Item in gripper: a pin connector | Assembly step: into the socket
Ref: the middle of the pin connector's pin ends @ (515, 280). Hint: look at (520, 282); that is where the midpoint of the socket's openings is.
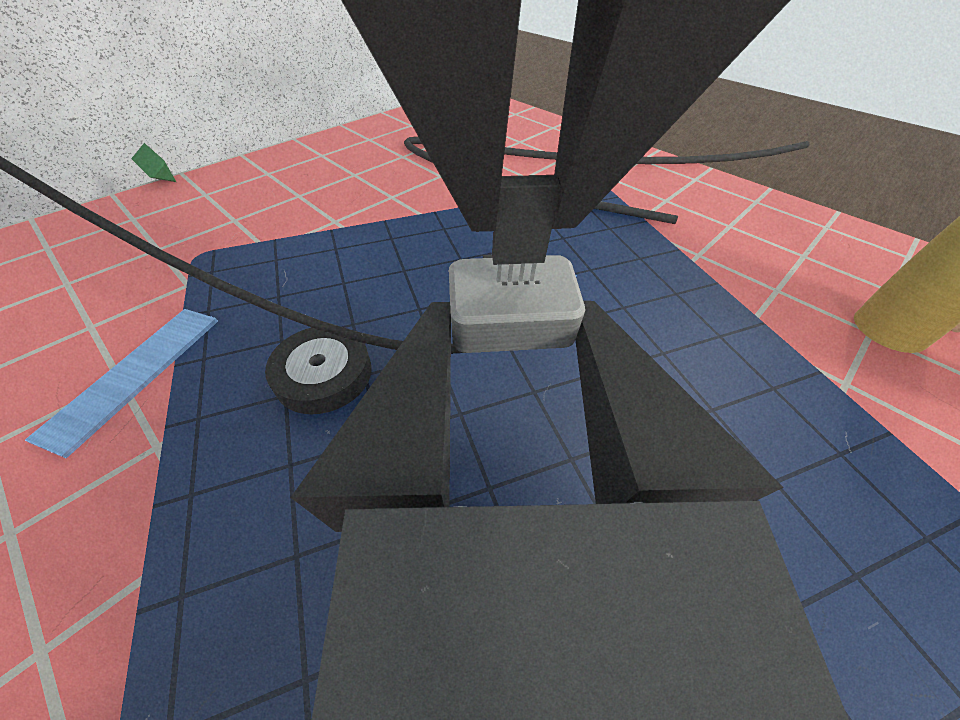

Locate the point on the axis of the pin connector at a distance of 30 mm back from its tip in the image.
(526, 198)
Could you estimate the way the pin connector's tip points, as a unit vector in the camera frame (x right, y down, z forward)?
[-0.02, 0.51, 0.86]
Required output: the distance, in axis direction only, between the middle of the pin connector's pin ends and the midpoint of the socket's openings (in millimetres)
1 mm
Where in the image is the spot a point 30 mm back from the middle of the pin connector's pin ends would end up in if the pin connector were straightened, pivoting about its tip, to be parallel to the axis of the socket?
(524, 192)
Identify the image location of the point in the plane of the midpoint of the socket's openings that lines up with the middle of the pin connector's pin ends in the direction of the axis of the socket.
(514, 283)
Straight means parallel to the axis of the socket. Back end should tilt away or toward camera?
away
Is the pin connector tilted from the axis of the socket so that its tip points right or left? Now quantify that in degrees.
left, 1 degree
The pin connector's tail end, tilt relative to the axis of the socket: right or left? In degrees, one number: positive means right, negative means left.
1
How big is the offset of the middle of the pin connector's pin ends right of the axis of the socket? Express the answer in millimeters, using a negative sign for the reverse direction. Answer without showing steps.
-2
